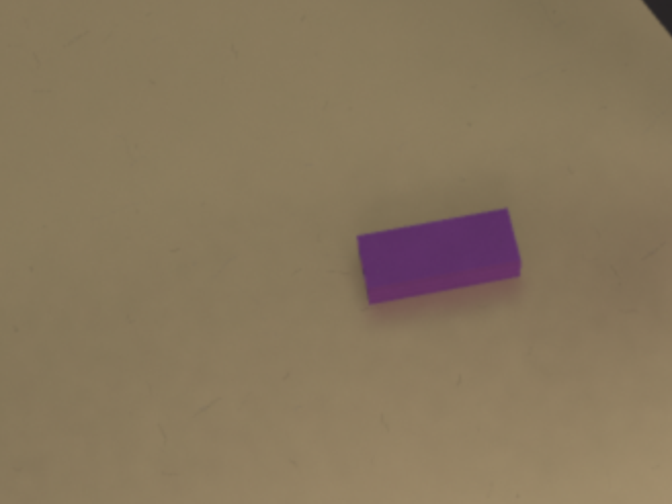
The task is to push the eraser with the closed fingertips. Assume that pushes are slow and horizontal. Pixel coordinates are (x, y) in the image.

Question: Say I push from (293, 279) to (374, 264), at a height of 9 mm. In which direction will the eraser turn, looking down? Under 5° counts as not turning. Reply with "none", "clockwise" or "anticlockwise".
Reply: none
